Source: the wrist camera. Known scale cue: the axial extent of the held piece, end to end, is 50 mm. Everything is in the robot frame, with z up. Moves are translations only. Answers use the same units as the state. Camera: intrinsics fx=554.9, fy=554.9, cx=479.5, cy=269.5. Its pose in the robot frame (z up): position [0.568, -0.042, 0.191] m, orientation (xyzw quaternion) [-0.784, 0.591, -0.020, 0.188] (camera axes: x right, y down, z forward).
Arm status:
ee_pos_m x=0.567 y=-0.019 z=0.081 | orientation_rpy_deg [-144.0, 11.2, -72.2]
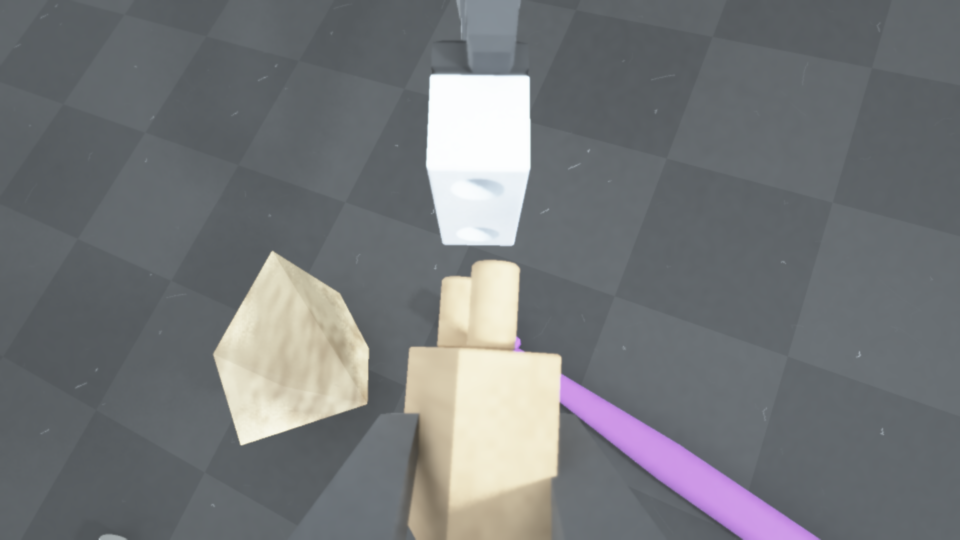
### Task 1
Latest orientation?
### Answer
[-144.0, 11.2, -72.2]
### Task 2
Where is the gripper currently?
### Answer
x=0.567 y=-0.019 z=0.081
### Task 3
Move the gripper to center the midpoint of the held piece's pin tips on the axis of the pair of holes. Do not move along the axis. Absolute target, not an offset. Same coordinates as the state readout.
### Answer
x=0.567 y=-0.021 z=0.089
